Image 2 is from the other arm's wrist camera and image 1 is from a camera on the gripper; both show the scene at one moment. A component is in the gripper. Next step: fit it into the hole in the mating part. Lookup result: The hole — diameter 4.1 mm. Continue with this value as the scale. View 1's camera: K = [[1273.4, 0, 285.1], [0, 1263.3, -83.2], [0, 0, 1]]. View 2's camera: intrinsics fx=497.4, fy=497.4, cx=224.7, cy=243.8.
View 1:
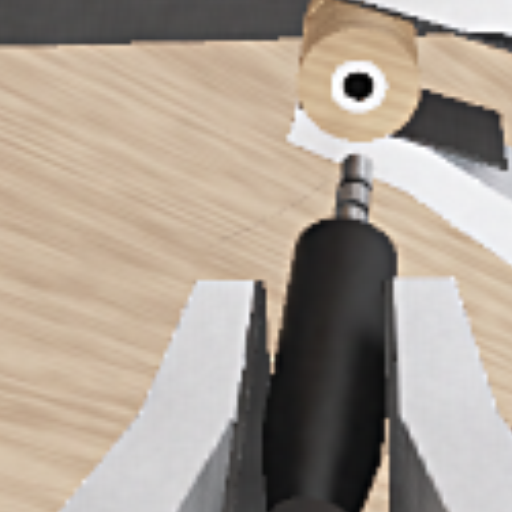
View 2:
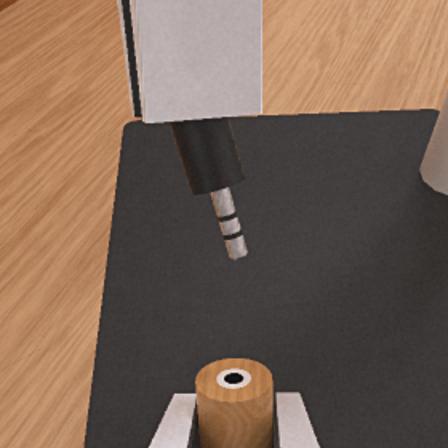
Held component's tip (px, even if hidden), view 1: (357, 163)
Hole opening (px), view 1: (358, 86)
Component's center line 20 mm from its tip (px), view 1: (339, 303)
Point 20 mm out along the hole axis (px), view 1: (357, 158)
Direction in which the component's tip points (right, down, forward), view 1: [0.13, -0.47, 0.87]
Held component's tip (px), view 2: (239, 257)
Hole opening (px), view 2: (233, 378)
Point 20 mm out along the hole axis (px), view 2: (229, 286)
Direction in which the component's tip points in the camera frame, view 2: [0.28, 0.92, 0.28]
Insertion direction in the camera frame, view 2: [0.05, 0.95, 0.31]
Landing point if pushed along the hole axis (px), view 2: (244, 376)
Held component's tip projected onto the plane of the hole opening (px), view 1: (359, 70)
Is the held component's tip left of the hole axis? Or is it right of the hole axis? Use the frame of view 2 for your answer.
Right
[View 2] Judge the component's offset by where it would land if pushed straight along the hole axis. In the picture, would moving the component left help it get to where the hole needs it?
Yes
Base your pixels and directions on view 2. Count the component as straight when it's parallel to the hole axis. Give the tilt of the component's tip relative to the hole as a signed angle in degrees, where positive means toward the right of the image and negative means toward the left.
+13°
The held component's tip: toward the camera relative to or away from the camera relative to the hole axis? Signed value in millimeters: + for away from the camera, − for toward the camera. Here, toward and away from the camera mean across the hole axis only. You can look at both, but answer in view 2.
0
